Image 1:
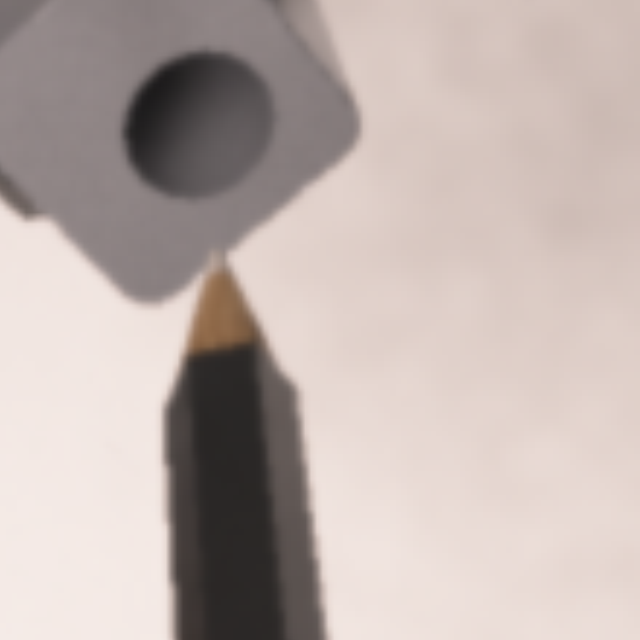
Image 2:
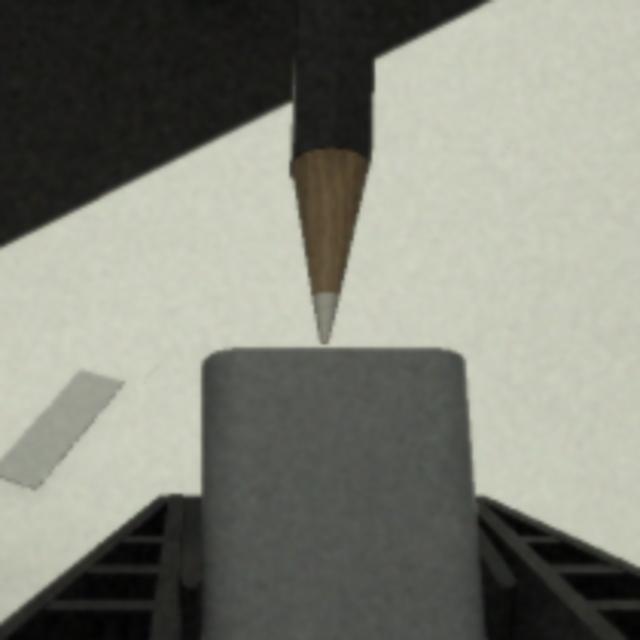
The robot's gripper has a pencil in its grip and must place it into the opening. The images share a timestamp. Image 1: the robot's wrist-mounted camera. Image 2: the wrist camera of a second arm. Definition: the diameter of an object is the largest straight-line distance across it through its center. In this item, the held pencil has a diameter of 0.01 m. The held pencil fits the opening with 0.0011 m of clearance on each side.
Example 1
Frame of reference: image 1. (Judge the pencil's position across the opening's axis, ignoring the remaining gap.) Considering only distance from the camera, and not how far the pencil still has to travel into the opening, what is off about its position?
It is too far from the camera

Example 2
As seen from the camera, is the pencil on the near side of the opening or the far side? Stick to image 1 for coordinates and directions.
far

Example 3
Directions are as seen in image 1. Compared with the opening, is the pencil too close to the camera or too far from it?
Too far

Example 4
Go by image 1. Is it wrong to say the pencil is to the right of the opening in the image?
Yes

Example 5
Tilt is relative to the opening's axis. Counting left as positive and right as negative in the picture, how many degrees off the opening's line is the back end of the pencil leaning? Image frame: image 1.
5°

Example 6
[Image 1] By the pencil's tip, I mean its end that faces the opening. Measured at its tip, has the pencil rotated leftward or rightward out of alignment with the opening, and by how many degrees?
Rightward, 5°

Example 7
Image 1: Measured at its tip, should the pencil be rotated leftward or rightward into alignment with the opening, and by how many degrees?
Leftward, 5°

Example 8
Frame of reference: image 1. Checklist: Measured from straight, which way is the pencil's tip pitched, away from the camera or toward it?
The tip is pitched 4° away from the camera.

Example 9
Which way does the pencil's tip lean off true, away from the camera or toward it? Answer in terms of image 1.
Away

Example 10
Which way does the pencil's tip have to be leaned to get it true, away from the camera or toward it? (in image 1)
Toward
